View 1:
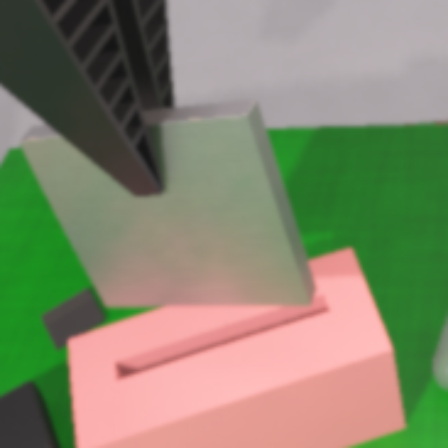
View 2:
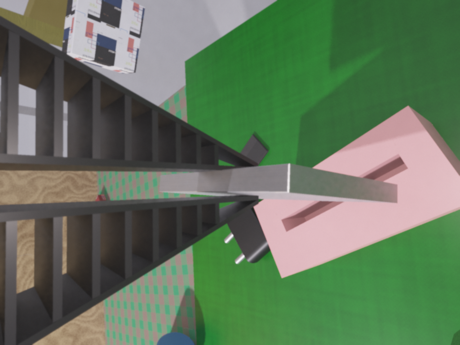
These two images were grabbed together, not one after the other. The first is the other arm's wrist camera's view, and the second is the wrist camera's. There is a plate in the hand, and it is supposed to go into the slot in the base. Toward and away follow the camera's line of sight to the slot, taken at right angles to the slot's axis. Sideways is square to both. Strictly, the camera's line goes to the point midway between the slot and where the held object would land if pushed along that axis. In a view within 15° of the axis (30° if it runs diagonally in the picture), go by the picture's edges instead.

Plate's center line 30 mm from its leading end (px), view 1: [170, 217]
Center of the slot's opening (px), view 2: [335, 198]
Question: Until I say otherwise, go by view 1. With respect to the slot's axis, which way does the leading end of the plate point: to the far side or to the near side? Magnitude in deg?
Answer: Near side, 6.2 degrees
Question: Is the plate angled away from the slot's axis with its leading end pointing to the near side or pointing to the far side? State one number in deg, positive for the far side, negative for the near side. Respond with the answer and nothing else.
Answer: -6.2
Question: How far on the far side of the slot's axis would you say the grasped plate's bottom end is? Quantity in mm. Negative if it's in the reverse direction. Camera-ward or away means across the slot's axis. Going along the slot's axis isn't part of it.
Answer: +3
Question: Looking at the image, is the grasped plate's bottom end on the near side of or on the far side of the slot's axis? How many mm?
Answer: Far side, 3 mm
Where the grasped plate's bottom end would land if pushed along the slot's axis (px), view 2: [332, 193]
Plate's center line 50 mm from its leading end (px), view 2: [233, 184]
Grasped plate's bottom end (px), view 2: [317, 193]
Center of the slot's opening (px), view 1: [220, 336]
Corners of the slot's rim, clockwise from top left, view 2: [281, 219], [398, 153], [408, 168], [286, 232]
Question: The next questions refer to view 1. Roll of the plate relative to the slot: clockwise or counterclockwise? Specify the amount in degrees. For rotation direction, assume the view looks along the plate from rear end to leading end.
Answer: Clockwise, 28.1 degrees
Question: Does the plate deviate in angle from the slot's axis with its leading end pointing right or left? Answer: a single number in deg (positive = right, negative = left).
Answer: +2.6
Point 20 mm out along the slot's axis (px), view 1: [202, 292]
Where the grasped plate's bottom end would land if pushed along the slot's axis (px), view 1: [219, 330]
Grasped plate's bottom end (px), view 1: [206, 298]
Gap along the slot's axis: 15 mm
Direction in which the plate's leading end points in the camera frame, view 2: [0.77, 0.11, 0.63]
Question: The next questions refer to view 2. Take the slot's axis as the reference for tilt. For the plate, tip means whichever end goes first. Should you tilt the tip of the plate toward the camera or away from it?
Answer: away
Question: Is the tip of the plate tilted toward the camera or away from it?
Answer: toward
